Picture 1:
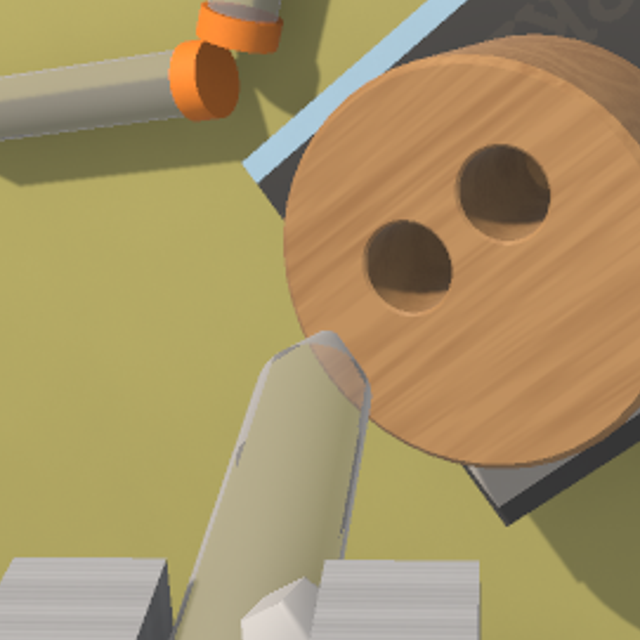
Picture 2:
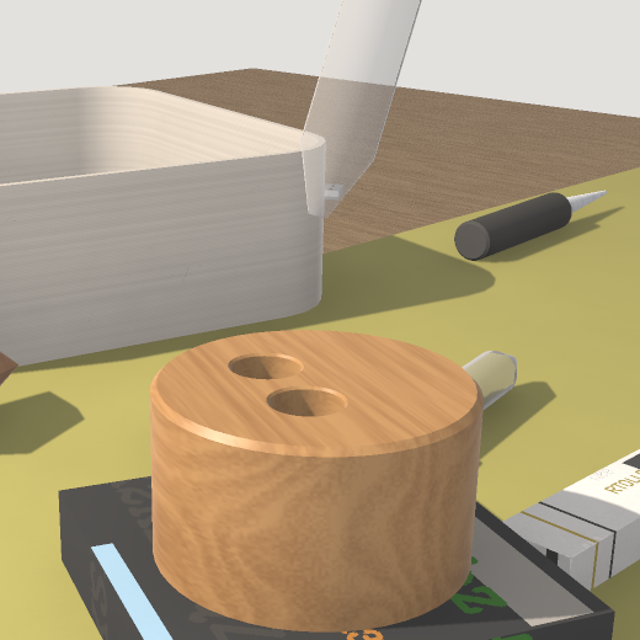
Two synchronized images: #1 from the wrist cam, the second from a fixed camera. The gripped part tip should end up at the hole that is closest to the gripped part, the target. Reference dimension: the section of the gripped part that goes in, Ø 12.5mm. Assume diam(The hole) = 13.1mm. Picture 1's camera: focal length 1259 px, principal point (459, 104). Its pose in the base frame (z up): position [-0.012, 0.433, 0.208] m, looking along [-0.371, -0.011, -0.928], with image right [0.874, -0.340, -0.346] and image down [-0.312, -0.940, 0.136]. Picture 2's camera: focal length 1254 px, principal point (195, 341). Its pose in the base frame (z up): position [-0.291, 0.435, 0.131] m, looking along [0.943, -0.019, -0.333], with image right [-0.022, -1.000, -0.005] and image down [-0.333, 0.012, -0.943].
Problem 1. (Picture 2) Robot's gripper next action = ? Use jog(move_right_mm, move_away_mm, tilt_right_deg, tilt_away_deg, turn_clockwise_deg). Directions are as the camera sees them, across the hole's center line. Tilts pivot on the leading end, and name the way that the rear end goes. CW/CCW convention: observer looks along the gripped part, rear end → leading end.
jog(-0.9, -3.0, -15, -15, 0)

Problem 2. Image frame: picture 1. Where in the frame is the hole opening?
(407, 268)

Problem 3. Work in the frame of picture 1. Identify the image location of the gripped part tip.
(327, 341)

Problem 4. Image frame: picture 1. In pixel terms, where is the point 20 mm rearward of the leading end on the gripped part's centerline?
(301, 441)

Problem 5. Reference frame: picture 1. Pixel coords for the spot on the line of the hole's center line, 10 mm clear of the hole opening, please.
(378, 287)

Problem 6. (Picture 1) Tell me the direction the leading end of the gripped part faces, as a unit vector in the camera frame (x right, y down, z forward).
[0.03, -0.33, 0.94]

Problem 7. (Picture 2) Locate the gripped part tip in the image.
(317, 216)

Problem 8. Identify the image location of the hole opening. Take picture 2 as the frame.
(307, 400)

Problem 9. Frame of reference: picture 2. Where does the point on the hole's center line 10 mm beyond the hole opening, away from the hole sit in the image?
(308, 346)

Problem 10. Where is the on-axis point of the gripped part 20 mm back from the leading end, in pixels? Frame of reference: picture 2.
(352, 98)

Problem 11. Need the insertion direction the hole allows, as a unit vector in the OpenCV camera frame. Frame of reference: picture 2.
[0.00, 0.94, 0.33]

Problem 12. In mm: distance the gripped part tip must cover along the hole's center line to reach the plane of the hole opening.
31.8 mm

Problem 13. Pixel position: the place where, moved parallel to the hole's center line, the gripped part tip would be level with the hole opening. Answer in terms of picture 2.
(312, 394)

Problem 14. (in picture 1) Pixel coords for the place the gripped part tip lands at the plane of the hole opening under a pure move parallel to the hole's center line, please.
(428, 271)

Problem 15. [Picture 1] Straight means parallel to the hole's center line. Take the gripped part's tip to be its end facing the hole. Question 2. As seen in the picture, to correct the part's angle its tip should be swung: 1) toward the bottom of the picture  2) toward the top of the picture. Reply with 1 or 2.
1

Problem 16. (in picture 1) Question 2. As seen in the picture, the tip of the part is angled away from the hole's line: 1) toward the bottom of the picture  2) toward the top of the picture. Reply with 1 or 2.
2
